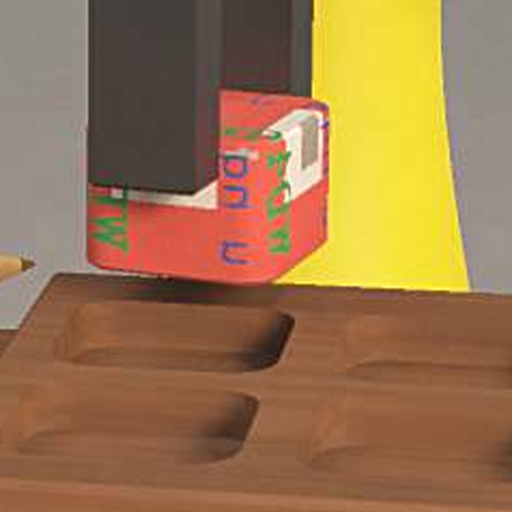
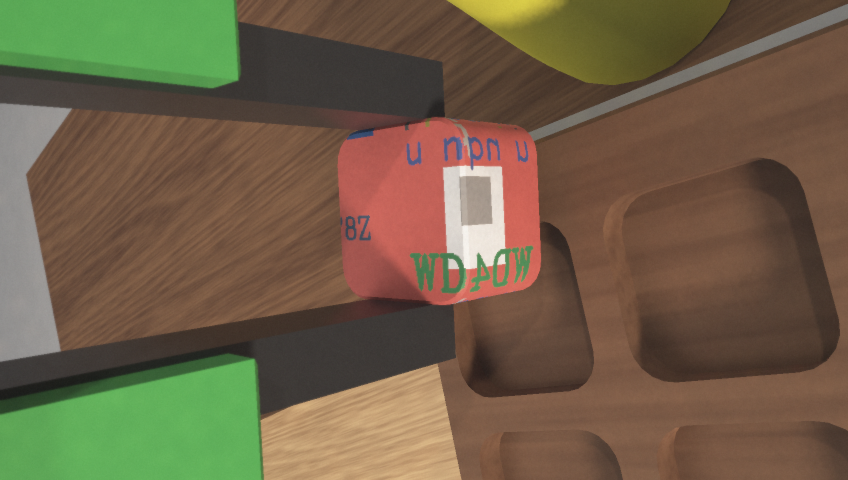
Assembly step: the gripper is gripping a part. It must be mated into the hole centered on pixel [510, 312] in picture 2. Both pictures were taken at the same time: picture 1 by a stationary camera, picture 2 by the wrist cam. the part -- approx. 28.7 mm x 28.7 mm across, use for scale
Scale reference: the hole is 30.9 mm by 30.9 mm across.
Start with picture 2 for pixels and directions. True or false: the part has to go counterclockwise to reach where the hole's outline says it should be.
True.
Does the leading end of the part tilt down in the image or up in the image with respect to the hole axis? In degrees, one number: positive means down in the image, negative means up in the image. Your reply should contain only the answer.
0
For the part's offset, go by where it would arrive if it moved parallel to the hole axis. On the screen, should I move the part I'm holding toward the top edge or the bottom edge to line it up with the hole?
bottom
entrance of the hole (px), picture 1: (173, 335)
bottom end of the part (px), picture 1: (207, 252)
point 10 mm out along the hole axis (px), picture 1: (174, 265)
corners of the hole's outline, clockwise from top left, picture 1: (81, 298), (301, 309), (272, 375), (40, 363)
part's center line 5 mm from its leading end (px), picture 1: (207, 218)
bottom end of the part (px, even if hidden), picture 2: (474, 210)
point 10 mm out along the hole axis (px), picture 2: (477, 320)
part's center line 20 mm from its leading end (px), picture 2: (396, 213)
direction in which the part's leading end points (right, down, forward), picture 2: [0.68, -0.06, 0.73]
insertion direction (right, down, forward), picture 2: [0.68, -0.06, 0.73]
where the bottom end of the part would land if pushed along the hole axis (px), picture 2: (495, 209)
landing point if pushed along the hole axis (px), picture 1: (206, 296)
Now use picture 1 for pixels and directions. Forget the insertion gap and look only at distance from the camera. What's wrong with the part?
Too far from the camera.
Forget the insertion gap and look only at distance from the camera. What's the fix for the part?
Move it toward the camera.
